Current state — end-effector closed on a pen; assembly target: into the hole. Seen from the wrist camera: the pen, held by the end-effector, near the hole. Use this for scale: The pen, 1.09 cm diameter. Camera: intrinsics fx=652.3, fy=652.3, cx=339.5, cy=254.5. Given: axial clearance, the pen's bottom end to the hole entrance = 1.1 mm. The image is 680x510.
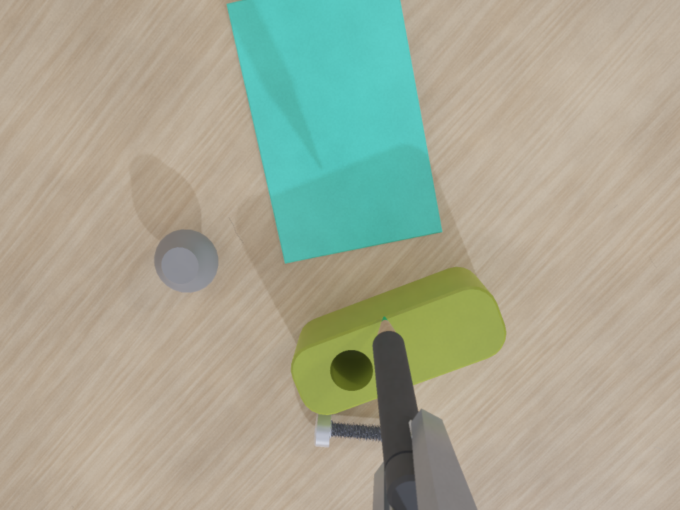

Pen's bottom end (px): (384, 317)
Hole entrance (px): (351, 370)
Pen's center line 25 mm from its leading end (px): (388, 347)
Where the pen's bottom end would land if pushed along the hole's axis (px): (384, 316)

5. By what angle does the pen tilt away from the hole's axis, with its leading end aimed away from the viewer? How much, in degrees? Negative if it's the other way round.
-7.9

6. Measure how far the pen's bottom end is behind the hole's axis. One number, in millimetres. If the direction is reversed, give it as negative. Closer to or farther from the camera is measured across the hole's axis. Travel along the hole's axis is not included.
-20.4

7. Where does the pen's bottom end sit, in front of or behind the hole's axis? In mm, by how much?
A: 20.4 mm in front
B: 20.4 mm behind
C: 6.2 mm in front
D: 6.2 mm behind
A

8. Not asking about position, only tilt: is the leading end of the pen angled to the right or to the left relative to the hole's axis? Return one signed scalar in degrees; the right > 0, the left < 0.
-1.0

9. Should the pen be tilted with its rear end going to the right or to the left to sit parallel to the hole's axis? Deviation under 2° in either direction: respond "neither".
neither

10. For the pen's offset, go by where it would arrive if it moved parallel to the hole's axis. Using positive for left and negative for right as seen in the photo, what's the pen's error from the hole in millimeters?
-13.1 mm

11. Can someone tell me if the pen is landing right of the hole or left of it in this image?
It's landing right of it.
